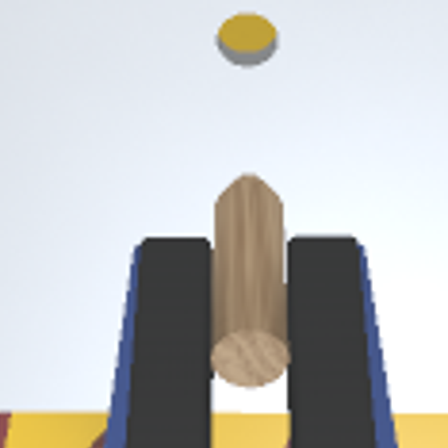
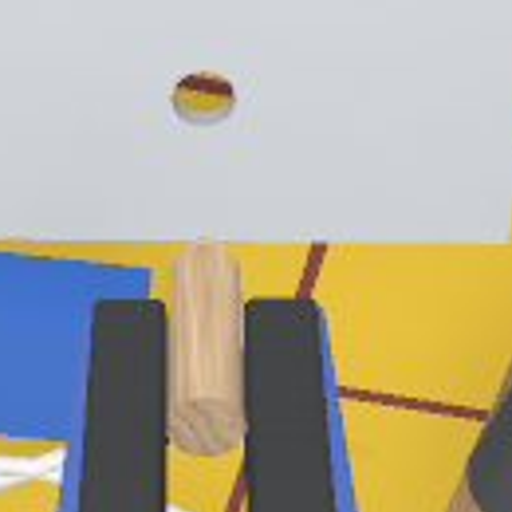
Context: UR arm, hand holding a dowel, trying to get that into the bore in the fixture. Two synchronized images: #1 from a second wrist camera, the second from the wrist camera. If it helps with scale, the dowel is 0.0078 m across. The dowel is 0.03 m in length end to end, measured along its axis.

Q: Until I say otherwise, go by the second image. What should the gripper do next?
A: It's lined up and straight, so slide it straight in.
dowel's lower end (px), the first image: [248, 185]
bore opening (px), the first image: [247, 40]
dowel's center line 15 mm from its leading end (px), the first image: [249, 267]
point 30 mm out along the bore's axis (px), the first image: [248, 175]
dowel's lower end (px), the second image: [204, 249]
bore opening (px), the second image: [203, 99]
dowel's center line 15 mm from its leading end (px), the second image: [205, 333]
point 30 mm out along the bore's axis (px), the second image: [204, 238]
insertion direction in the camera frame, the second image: [0.00, -0.64, 0.77]
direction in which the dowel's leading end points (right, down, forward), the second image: [0.00, -0.64, 0.77]
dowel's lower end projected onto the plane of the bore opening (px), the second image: [203, 99]
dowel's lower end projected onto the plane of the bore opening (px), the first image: [247, 40]
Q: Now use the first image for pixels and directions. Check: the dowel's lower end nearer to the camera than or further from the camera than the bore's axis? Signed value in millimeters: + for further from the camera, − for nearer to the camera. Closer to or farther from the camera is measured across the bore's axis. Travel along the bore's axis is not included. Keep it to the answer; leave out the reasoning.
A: 0
